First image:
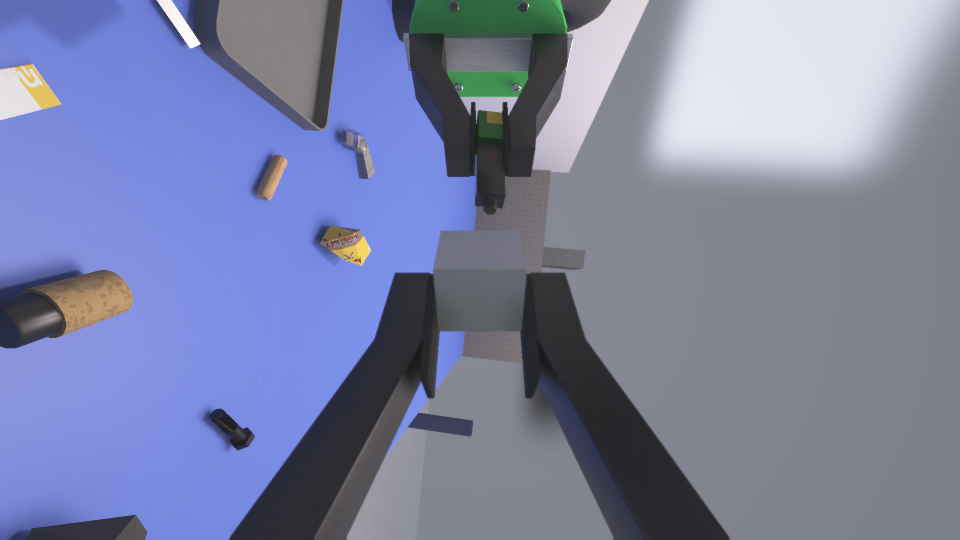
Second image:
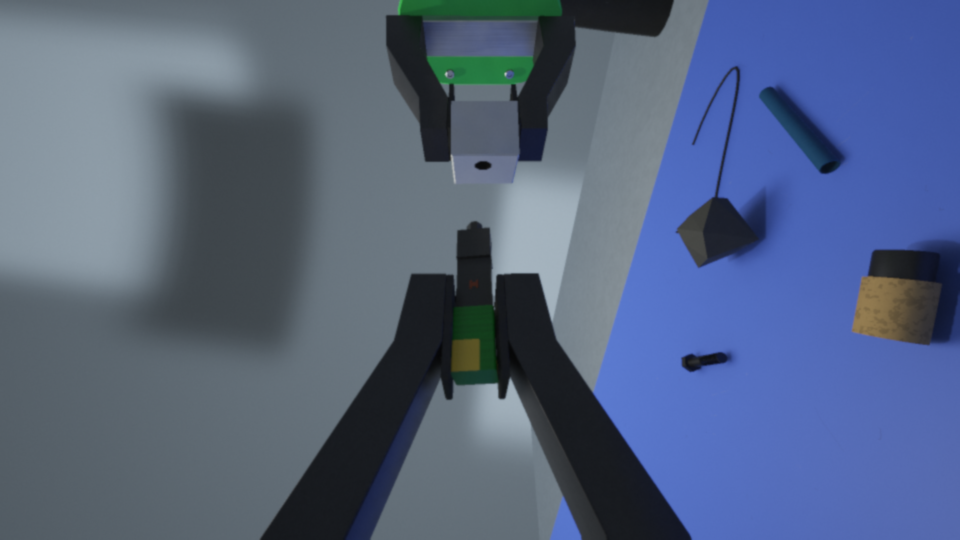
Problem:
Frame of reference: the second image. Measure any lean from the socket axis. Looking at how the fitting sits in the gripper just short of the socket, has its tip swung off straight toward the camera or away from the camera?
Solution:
Its tip has swung 24° away from the camera.
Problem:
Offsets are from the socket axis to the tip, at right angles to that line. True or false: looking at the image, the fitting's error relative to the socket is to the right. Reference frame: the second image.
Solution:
False
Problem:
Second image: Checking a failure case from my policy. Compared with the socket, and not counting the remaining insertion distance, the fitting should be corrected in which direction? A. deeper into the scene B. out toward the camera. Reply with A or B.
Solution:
A
